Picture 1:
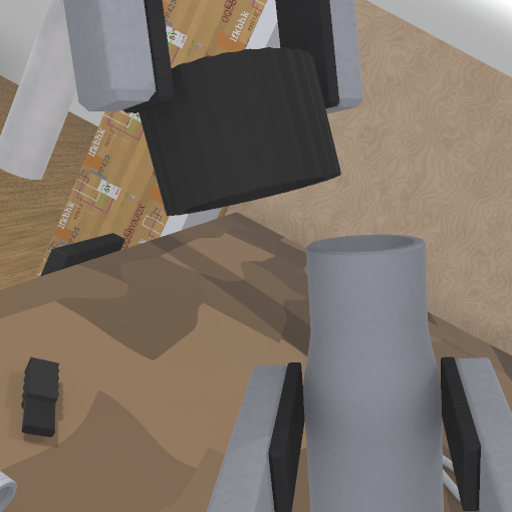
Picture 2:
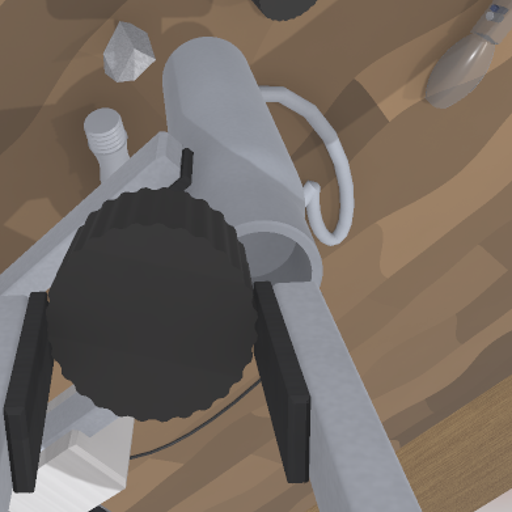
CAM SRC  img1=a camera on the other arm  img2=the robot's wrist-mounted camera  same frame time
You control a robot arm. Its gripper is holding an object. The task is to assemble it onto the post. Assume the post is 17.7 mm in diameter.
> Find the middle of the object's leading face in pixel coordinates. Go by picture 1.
(255, 195)
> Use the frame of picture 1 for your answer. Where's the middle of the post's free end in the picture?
(365, 242)
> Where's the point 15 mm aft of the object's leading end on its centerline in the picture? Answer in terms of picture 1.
(227, 85)
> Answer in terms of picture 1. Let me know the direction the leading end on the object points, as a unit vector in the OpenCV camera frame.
[0.24, 0.97, 0.09]
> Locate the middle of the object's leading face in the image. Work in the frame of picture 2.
(156, 275)
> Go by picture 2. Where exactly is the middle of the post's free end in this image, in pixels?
(260, 276)
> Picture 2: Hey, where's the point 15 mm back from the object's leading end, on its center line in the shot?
(150, 322)
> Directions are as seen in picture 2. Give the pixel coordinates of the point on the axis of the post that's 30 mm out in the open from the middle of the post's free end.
(301, 424)
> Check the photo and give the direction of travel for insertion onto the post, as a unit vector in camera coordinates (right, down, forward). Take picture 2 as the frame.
[0.02, -0.41, 0.91]
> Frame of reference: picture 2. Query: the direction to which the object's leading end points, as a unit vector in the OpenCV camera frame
[0.10, -0.22, 0.97]
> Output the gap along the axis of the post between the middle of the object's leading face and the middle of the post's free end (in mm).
8.1 mm
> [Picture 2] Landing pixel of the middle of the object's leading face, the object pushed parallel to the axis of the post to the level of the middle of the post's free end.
(154, 244)
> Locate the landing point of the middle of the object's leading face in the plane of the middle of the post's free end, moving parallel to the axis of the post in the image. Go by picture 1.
(260, 254)
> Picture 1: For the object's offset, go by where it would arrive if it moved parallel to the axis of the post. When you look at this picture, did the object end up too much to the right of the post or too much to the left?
left
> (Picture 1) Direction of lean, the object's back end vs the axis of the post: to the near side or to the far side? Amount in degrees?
Far side, 6 deg
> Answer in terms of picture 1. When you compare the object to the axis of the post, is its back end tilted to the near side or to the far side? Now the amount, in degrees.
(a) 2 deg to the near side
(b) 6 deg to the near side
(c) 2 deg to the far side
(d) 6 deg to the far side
d
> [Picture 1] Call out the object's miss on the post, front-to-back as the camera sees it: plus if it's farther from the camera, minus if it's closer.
-5.2 mm
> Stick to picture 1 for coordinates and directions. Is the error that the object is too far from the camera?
No
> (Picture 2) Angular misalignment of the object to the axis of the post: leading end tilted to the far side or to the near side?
Far side
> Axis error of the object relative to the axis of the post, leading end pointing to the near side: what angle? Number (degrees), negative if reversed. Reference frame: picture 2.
-12
